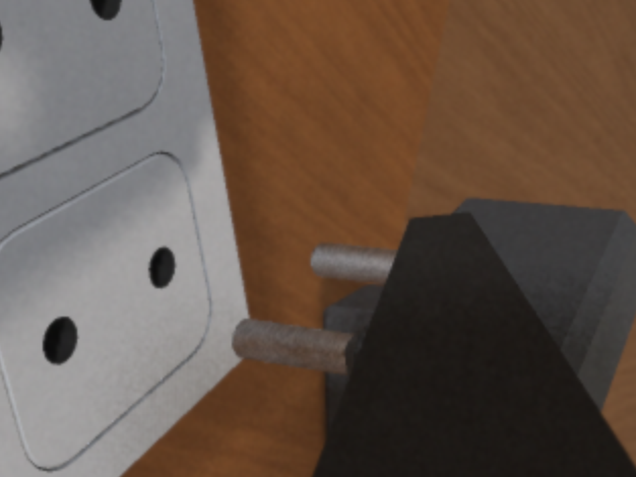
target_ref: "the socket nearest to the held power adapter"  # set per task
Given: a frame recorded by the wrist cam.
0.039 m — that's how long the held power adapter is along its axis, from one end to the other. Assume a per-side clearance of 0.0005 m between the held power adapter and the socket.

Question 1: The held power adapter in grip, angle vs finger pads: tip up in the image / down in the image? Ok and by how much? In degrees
up, 2 degrees

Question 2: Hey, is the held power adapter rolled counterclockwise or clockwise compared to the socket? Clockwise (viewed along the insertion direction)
counterclockwise

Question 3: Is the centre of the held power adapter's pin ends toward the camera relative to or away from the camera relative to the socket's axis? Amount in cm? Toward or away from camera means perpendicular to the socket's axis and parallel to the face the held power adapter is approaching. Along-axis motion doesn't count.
away, 0.6 cm

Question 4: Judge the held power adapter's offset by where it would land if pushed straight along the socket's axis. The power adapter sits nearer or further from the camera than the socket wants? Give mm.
Further, 6 mm.

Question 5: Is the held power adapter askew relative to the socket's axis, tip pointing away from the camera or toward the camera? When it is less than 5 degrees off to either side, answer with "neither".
neither

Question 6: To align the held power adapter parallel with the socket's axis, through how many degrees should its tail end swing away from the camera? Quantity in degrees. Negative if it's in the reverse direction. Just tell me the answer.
-2

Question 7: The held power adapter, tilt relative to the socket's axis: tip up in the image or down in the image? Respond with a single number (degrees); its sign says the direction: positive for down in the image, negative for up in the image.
-1

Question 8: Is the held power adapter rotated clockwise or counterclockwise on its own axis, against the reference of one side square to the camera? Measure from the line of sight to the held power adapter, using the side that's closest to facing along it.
counterclockwise
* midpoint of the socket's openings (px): [114, 301]
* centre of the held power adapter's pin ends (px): [281, 295]
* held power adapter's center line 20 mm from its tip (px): [439, 316]
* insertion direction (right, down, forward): [-0.92, -0.06, 0.39]
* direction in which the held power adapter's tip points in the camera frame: [-0.93, -0.08, 0.37]
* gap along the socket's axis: 1.9 cm
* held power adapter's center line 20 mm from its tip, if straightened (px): [437, 313]
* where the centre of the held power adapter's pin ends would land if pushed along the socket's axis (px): [149, 280]
